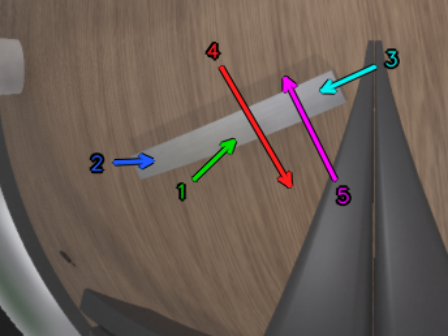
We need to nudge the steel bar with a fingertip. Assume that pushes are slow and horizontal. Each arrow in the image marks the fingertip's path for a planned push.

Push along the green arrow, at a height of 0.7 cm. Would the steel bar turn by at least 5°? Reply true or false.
false
